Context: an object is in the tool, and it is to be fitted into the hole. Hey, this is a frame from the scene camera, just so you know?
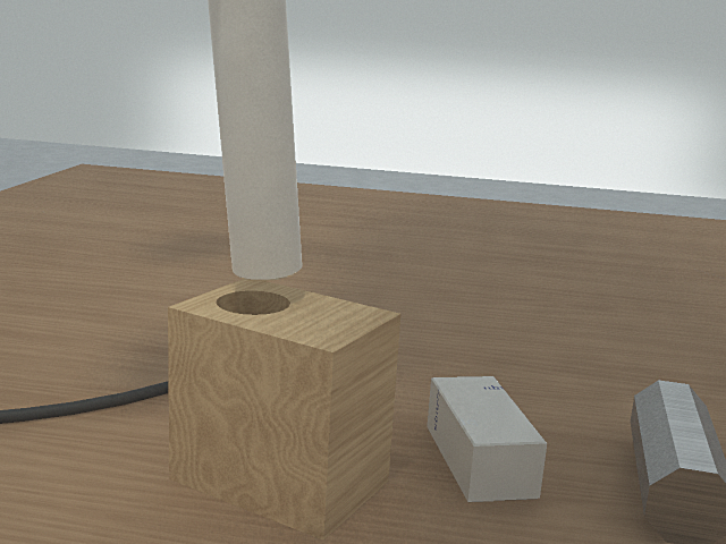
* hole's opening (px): (253, 302)
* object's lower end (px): (267, 270)
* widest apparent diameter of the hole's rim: 74 px
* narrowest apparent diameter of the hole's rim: 24 px
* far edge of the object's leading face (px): (267, 259)
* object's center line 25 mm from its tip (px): (262, 199)
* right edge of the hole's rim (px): (290, 303)
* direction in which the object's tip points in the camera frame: [0.03, 0.94, 0.34]
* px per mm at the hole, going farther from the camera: 1.0
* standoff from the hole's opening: 10 mm
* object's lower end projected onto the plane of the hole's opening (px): (266, 296)
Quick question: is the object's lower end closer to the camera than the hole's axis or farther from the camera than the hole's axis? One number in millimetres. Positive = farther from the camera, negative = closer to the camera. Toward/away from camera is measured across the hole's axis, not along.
6
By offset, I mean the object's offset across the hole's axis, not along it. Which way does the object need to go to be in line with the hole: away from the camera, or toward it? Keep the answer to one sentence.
It needs to go toward the camera.
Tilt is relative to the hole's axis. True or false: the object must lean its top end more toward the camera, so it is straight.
False
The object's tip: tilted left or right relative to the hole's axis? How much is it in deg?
6° right
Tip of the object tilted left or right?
Right
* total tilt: 6°
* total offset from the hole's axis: 8 mm
